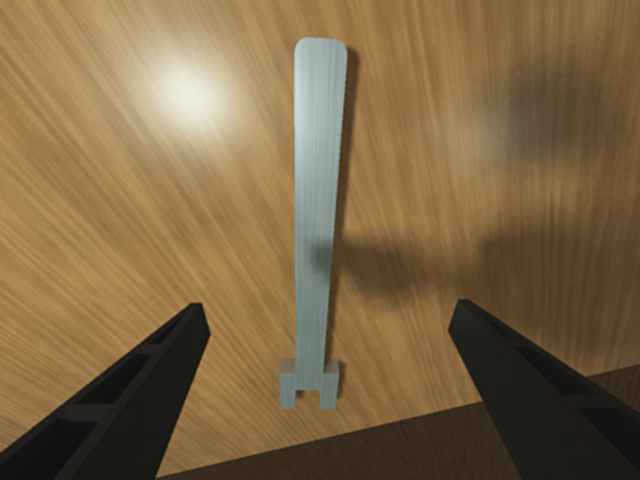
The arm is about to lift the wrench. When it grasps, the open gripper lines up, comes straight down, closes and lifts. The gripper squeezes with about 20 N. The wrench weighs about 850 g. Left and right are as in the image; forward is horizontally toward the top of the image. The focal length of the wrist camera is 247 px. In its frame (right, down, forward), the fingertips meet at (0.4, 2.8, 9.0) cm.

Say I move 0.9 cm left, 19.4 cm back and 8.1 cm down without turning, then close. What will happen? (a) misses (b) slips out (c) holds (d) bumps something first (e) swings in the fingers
e

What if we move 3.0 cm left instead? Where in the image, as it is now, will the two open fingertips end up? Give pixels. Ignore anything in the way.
(123, 320) and (371, 317)

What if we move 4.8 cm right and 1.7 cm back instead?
(339, 349) and (561, 346)

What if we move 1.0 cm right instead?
(234, 318) and (479, 315)
